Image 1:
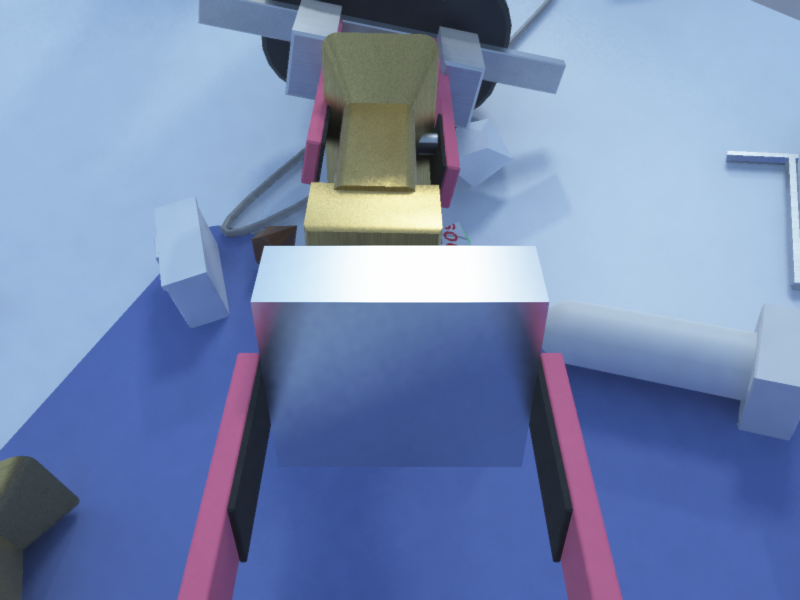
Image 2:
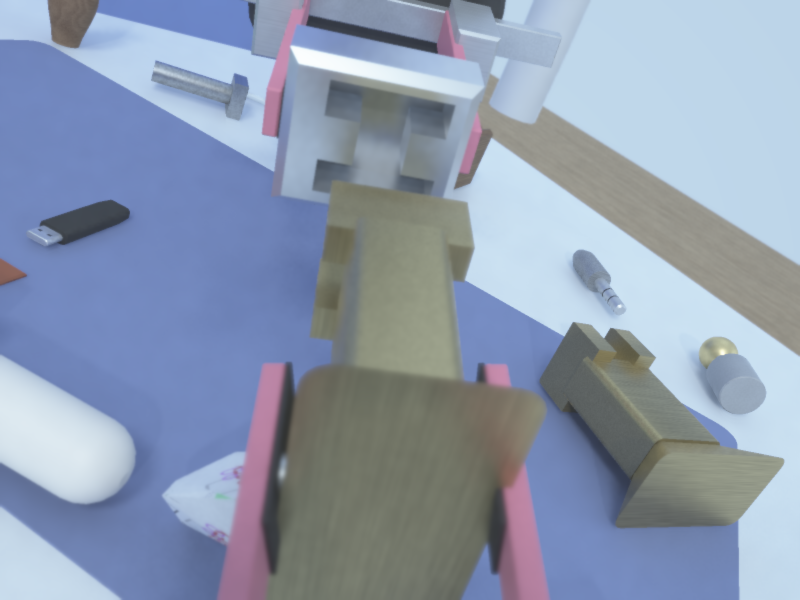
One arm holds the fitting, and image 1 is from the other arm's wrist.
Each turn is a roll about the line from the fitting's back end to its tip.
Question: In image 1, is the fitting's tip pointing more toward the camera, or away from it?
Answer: toward
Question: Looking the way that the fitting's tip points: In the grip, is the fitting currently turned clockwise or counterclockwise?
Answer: clockwise
